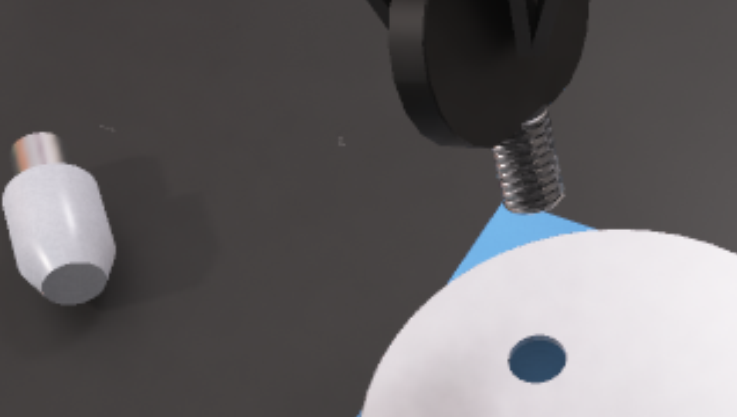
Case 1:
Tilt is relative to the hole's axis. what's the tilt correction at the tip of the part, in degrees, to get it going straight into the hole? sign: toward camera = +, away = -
-22°

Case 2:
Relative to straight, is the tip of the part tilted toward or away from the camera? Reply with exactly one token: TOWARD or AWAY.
TOWARD

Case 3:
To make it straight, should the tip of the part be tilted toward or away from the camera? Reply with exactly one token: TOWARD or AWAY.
AWAY

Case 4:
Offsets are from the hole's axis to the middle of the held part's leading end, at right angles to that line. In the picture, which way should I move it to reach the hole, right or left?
left

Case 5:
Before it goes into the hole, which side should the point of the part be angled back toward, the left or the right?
It should be angled back toward the left.

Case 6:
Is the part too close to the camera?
No.

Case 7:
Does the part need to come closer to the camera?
Yes.

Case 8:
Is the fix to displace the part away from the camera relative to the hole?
No
